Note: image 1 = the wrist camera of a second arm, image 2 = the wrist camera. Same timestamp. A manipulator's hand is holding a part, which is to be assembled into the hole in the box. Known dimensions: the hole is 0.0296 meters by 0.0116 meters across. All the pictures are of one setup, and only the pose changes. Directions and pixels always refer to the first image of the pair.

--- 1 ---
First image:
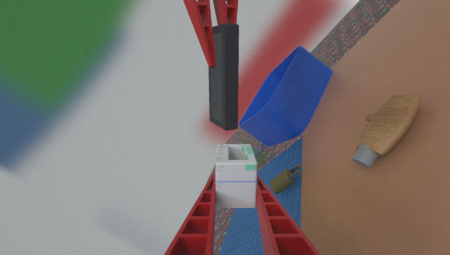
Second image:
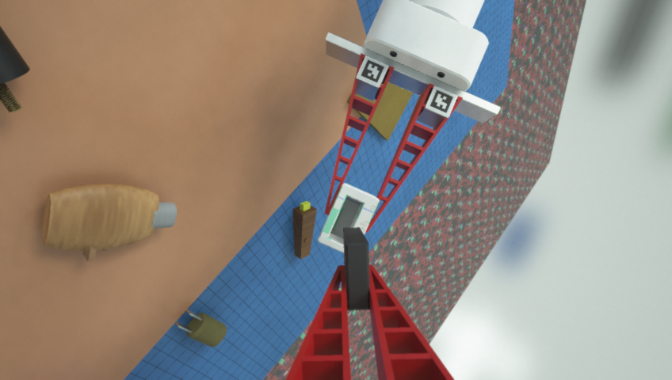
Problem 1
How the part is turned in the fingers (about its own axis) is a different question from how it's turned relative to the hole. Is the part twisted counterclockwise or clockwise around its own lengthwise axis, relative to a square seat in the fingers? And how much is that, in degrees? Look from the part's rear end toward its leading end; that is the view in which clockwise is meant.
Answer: 0°
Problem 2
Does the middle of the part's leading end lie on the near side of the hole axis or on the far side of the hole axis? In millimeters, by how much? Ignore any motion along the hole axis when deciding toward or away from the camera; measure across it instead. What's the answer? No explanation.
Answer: Far side, 12.8 mm
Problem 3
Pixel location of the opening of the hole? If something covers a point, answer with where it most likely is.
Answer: [237, 152]
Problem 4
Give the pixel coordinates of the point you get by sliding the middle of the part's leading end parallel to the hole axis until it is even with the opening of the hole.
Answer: [223, 146]
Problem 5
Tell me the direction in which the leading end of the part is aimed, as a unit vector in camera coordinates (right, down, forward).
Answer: [0.01, 0.96, 0.27]
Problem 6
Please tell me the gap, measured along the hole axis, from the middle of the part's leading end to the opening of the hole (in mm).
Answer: 15.7 mm

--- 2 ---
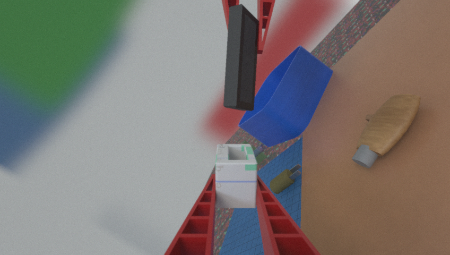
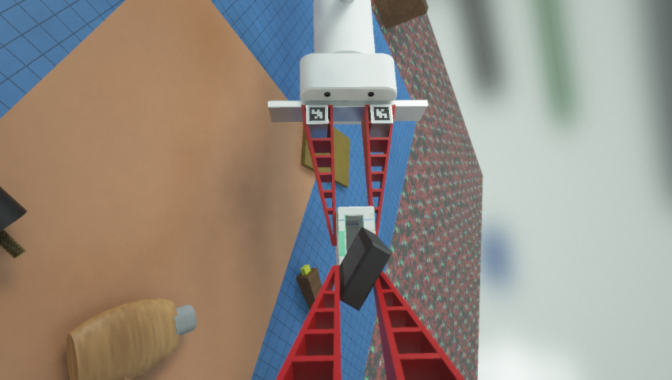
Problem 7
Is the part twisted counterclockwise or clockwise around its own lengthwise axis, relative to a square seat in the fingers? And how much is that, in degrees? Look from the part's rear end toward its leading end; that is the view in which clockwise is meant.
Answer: Clockwise, 31°
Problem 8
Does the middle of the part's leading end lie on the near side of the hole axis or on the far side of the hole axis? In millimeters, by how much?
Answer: Far side, 10.3 mm
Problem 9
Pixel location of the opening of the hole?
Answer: [237, 152]
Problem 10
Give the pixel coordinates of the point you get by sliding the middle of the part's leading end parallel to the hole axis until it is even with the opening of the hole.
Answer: [238, 147]
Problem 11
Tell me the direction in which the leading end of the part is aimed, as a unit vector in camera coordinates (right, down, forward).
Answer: [-0.06, 1.00, 0.01]
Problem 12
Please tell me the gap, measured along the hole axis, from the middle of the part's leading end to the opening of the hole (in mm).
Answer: 28.0 mm

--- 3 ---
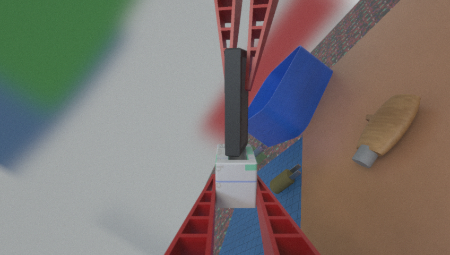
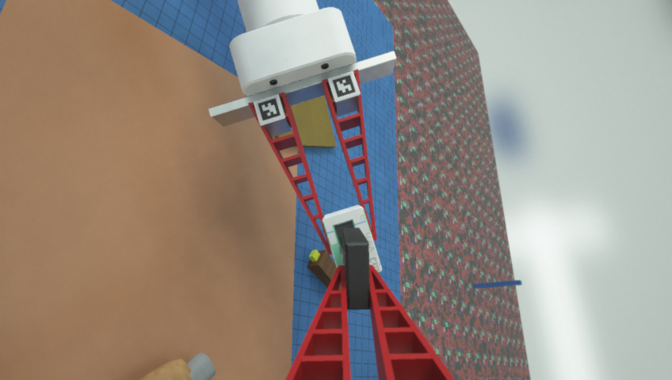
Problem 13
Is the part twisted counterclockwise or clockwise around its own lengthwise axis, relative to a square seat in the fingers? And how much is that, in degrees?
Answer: 0°
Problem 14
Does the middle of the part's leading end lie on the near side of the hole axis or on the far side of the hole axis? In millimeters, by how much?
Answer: Far side, 2.4 mm
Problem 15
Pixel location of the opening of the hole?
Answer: [237, 152]
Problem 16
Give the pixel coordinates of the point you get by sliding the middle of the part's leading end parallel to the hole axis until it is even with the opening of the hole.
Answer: [237, 150]
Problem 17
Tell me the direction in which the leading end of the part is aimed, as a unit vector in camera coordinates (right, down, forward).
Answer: [0.00, 0.97, 0.23]
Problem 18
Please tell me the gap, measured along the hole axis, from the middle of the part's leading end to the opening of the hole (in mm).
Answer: 0.2 mm
